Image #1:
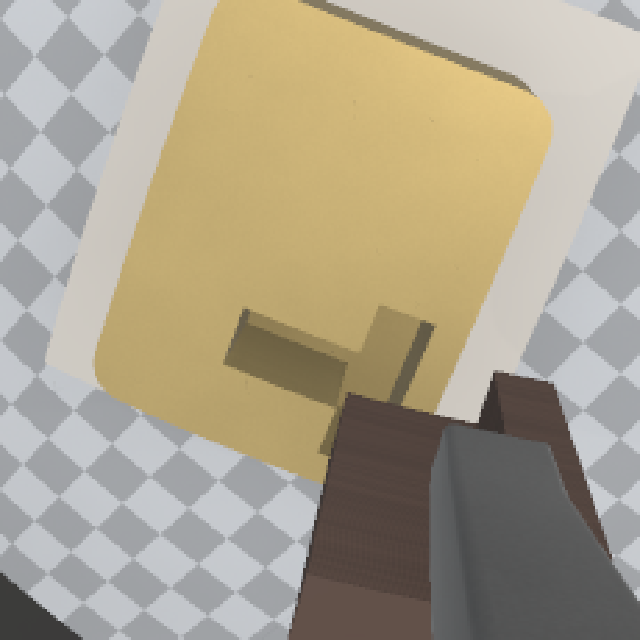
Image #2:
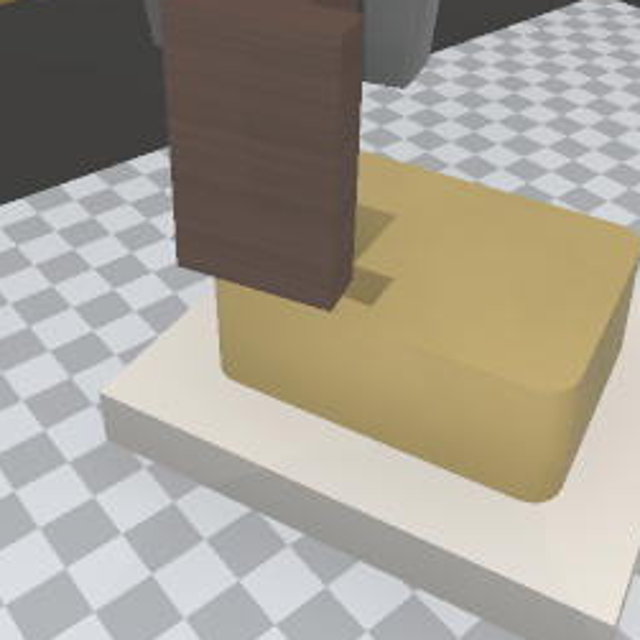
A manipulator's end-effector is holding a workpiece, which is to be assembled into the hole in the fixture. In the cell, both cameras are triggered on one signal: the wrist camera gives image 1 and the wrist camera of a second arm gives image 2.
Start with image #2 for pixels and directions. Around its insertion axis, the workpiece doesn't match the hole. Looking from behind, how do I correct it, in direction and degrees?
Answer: Clockwise by 6°
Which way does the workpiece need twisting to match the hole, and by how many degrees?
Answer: Clockwise, 6°
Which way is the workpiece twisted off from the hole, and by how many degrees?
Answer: Counterclockwise, 6°
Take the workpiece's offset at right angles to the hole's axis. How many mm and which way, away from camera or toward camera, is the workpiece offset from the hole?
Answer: 21.7 mm toward the camera.
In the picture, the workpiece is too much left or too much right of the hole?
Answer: Too much left
